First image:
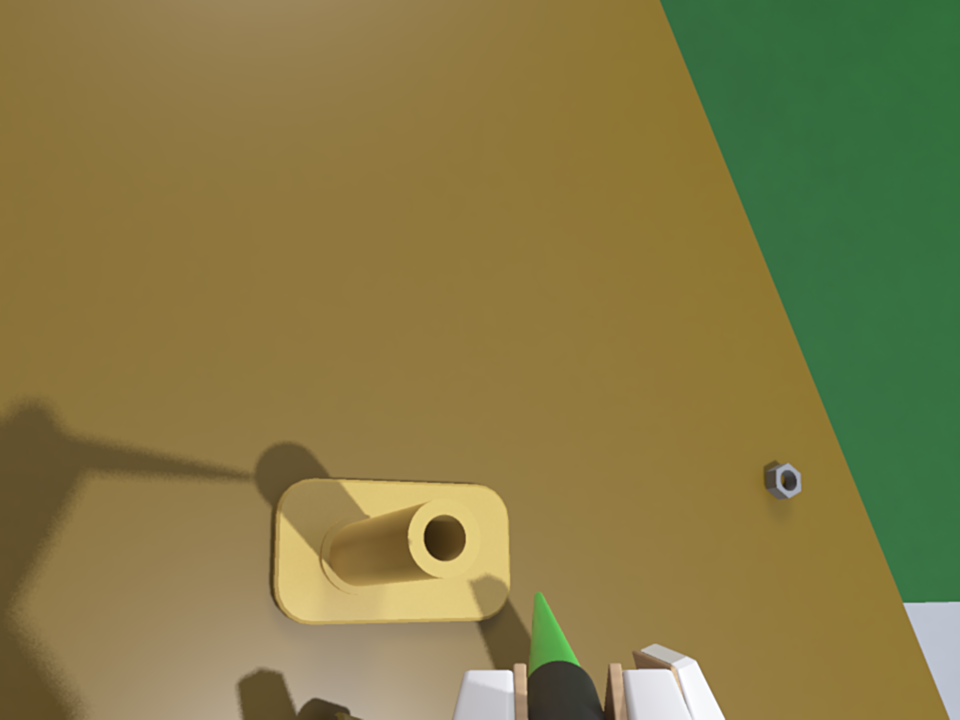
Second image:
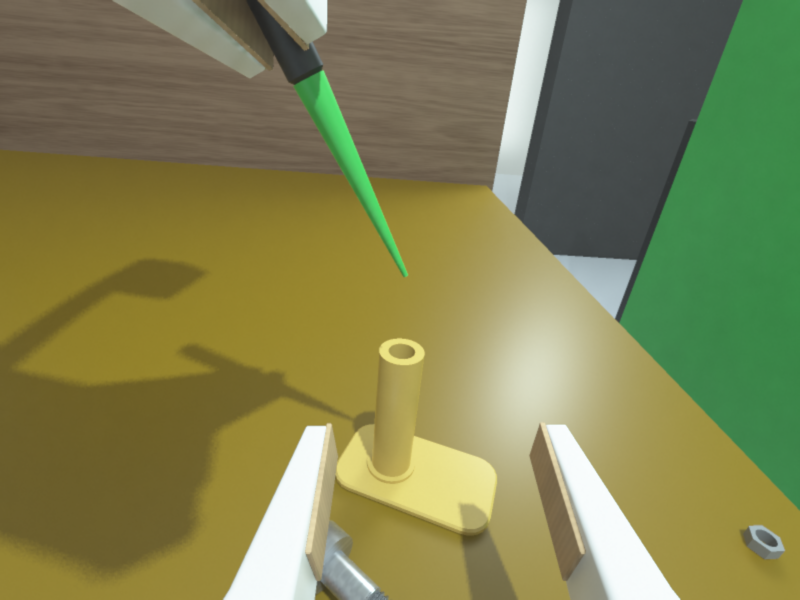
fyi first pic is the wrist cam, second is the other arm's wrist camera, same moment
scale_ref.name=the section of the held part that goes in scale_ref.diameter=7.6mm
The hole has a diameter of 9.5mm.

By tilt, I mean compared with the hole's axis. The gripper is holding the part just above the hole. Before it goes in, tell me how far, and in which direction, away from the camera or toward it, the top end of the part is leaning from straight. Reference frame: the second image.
5.9 degrees, toward the camera
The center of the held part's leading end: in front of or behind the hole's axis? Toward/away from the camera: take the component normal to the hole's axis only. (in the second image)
in front
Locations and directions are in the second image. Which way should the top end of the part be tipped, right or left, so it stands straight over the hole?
It should be tipped right.
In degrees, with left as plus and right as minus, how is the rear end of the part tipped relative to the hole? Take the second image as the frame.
+28.0°
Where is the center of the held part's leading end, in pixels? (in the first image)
(538, 596)
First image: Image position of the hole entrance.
(444, 537)
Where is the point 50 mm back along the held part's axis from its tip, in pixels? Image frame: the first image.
(556, 684)
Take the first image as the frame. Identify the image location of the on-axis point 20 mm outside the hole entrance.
(486, 529)
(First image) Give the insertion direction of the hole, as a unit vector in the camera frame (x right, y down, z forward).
[-0.42, 0.23, 0.88]
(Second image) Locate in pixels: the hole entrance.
(401, 351)
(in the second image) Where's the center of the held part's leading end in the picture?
(405, 275)
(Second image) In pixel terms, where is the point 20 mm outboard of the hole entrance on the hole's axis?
(406, 301)
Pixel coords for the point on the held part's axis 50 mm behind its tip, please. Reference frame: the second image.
(317, 97)
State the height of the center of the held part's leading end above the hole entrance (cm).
3.5 cm
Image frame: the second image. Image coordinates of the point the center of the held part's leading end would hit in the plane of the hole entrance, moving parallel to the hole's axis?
(396, 373)
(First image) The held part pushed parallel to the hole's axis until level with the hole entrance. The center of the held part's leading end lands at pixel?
(457, 600)
